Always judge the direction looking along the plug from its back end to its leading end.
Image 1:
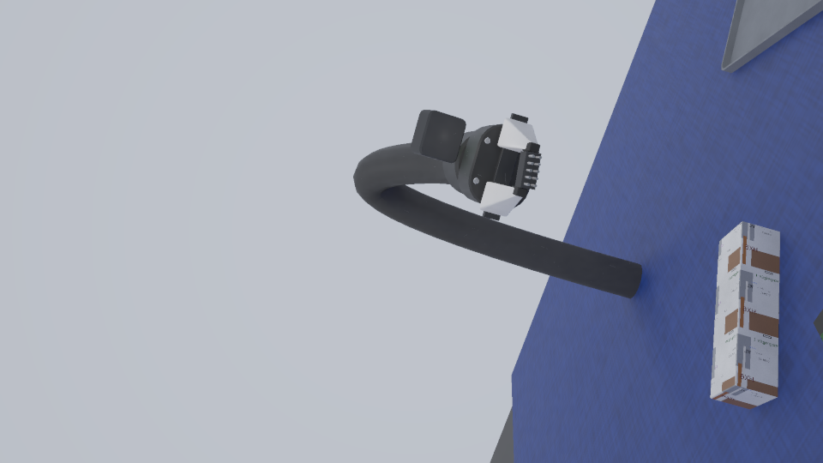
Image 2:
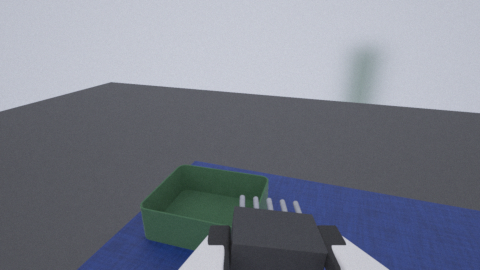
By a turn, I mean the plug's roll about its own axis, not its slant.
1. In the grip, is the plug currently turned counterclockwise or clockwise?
Clockwise

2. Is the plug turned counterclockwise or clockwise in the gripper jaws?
Clockwise
